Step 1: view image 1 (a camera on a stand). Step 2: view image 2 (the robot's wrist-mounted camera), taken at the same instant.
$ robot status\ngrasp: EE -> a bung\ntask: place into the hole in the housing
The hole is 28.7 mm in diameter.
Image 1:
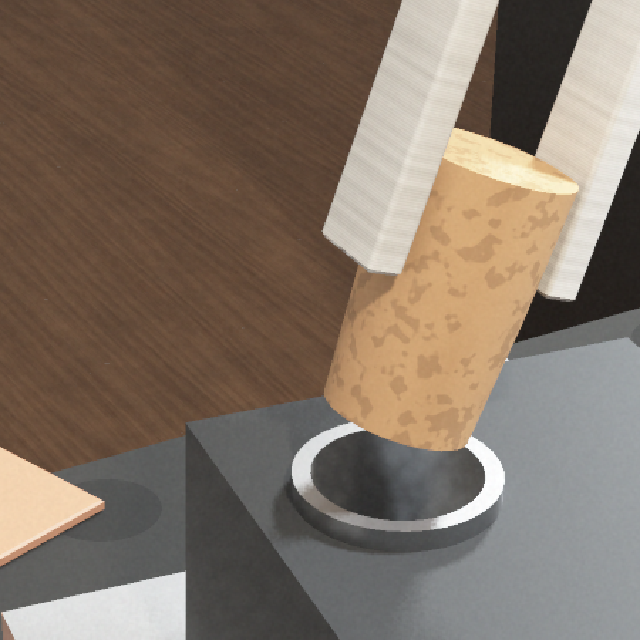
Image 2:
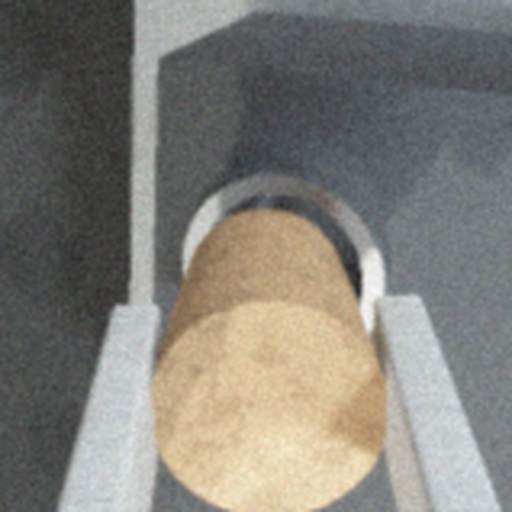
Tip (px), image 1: [396, 415]
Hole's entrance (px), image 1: [398, 472]
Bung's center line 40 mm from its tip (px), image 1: [478, 189]
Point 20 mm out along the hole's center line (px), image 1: [403, 365]
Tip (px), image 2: [263, 284]
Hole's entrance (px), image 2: [279, 276]
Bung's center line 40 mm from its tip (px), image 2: [267, 393]
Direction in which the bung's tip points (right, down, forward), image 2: [0.10, -0.36, 0.93]
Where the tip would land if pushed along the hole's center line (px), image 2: [282, 264]
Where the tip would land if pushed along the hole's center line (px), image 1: [393, 465]
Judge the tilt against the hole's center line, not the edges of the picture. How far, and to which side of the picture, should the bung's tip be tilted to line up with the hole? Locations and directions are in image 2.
19° to the right
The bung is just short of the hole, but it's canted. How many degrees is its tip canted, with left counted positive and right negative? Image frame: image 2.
+19°
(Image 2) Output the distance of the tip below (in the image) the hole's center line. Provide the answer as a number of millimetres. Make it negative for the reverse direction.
-2.2
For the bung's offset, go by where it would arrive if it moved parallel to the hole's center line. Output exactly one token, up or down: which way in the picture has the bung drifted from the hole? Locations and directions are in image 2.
up
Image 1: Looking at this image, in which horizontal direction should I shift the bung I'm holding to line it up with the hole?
To the right.
